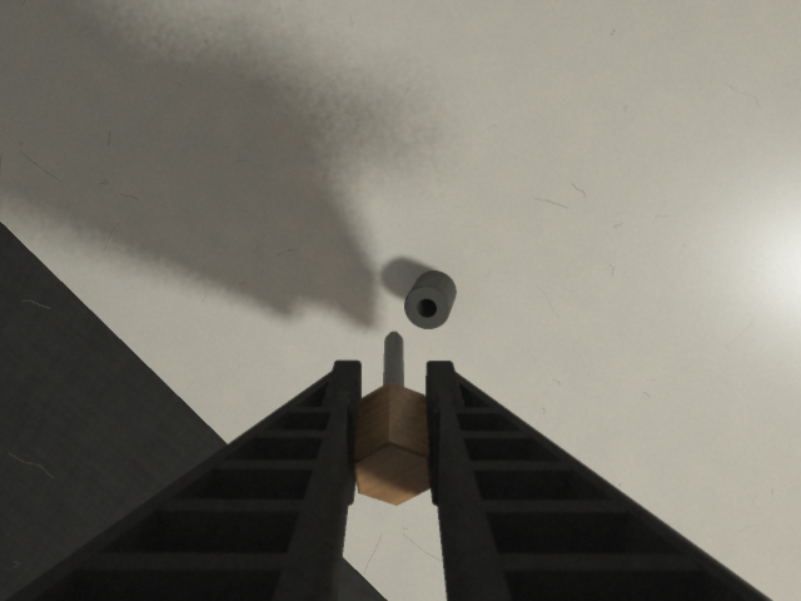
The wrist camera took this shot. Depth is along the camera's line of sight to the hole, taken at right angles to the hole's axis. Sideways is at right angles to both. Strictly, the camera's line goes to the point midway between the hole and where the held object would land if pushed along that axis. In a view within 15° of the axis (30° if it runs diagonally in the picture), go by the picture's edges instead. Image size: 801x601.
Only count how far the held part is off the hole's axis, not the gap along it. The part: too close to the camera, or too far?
Too far
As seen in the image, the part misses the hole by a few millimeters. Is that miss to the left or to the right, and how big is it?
To the left, 4.1 mm
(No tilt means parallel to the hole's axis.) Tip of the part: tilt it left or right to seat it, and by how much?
Right by 14.6°
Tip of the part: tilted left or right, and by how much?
Left by 14.6°
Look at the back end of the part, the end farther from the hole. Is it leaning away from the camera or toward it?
Away
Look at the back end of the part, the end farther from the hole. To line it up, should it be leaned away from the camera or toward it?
Toward it
